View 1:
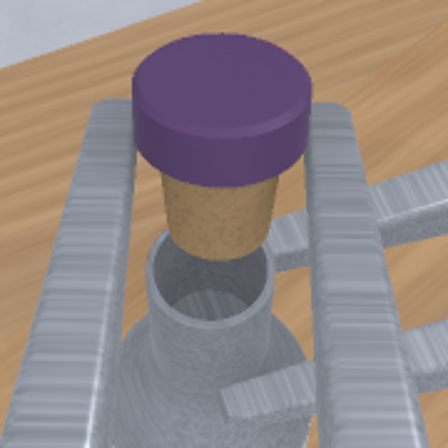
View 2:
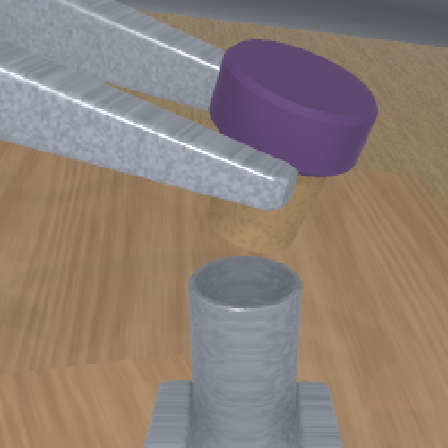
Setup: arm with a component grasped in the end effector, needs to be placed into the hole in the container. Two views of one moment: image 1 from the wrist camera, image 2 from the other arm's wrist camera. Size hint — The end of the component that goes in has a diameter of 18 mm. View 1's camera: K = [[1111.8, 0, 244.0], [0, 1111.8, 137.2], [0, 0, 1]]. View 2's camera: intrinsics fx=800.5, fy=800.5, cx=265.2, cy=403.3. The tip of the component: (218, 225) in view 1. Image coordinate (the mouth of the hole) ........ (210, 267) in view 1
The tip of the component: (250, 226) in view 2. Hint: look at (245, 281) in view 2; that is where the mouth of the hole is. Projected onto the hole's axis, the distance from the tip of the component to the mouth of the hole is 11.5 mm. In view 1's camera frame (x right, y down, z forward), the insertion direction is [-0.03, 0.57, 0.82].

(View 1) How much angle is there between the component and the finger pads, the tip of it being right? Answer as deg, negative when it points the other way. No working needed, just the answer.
-0.3
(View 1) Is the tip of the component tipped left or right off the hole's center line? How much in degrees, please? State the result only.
Left, 0.2°
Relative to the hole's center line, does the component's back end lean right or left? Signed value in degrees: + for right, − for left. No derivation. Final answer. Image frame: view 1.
0.2
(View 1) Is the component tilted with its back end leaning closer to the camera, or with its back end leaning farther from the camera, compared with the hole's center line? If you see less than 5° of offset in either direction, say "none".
Farther
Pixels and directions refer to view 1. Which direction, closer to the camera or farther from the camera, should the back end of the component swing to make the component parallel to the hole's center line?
Closer
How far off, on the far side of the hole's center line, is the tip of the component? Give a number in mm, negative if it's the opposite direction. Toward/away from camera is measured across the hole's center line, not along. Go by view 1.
1.3
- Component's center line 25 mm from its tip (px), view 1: (221, 91)
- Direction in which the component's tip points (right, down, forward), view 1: [-0.03, 0.79, 0.61]
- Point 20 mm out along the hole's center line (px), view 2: (246, 175)
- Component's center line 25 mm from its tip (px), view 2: (299, 90)
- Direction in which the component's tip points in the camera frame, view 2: [-0.31, 0.69, 0.65]
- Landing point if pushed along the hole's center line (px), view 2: (249, 285)
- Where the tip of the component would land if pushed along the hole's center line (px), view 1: (218, 260)
